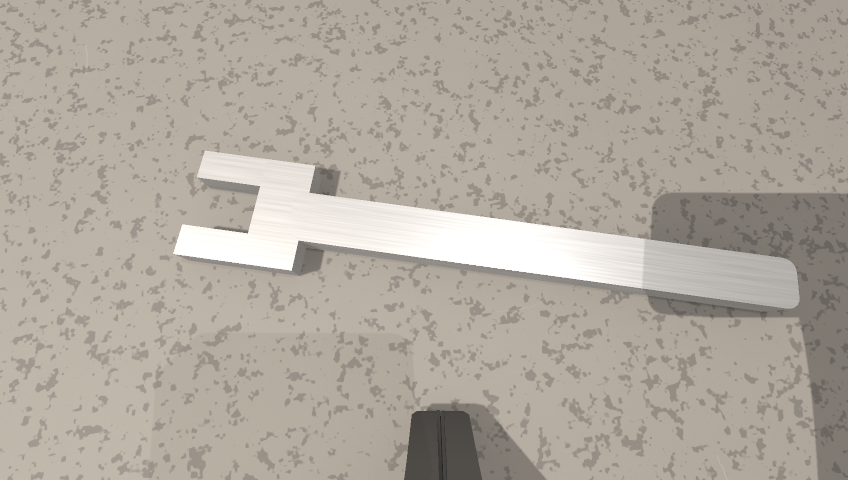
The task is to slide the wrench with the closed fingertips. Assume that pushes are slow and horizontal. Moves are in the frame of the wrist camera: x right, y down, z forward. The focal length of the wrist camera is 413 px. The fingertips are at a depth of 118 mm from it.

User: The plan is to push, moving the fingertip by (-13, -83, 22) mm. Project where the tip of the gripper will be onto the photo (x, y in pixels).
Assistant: (399, 142)

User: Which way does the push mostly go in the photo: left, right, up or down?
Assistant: up

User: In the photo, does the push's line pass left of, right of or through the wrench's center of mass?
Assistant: Left of it

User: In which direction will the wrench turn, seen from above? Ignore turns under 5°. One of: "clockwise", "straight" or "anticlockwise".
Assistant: clockwise
